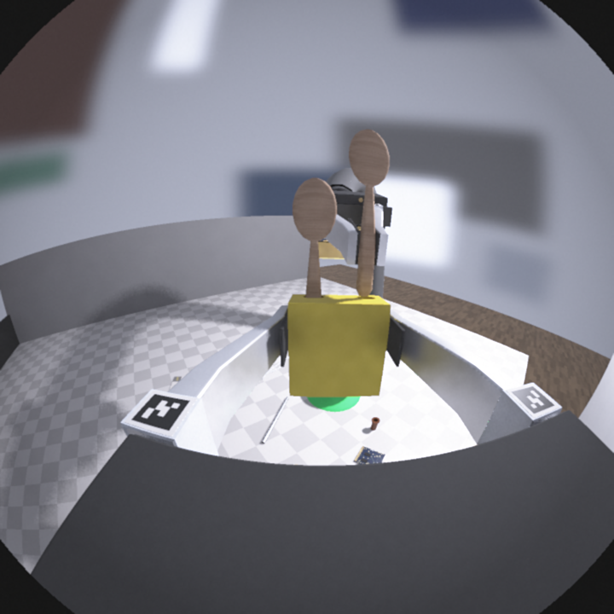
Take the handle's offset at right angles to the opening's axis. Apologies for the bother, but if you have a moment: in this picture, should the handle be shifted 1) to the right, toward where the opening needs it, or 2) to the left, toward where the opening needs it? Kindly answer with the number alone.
1

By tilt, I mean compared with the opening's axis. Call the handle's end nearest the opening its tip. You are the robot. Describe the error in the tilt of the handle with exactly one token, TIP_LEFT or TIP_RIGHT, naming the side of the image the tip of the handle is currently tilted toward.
TIP_LEFT

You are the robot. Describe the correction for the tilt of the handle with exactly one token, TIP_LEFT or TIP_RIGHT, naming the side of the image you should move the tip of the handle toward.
TIP_RIGHT

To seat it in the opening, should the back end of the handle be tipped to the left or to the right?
left
